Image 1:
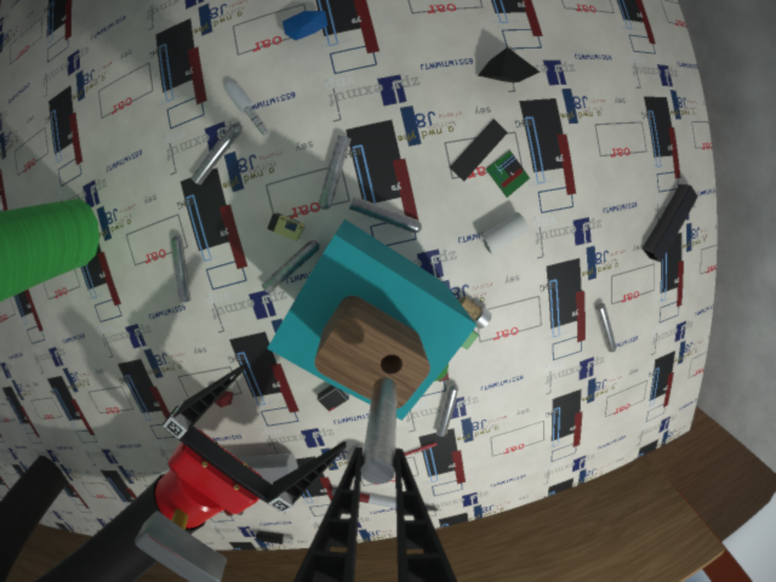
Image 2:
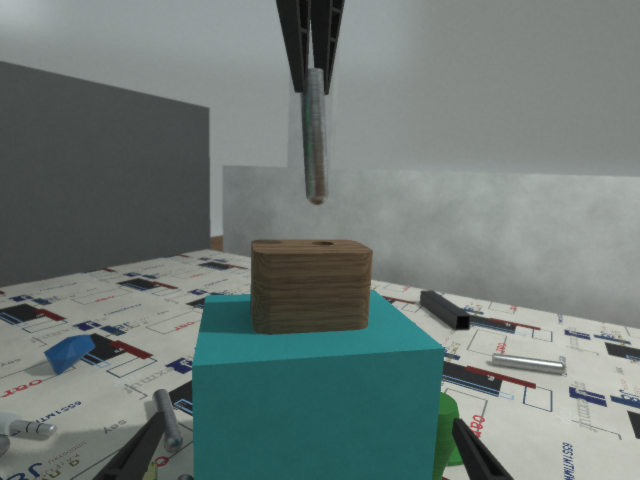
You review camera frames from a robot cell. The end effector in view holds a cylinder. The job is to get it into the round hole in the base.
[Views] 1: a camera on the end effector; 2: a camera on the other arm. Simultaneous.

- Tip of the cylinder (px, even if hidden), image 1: [385, 383]
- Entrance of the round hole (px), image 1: [391, 364]
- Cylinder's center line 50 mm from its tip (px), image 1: [379, 447]
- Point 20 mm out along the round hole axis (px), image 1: [394, 383]
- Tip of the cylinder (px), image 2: [318, 205]
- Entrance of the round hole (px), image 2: [322, 243]
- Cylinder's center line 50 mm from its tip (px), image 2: [312, 101]
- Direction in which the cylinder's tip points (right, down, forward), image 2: [0.05, 0.98, 0.21]
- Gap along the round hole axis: 20 mm
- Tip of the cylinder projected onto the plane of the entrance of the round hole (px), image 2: [316, 244]
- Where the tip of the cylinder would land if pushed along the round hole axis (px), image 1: [383, 364]
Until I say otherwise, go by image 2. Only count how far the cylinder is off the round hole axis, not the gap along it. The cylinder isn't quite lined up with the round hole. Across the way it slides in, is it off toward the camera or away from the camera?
toward
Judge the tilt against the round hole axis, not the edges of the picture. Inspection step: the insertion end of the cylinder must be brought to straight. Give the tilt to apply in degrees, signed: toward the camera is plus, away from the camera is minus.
2.7°
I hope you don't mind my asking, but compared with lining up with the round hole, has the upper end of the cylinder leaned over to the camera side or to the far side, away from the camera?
Camera side
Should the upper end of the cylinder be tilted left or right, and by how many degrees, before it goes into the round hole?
Right, 5.1 degrees
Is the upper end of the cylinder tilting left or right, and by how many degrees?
Left, 5.1 degrees
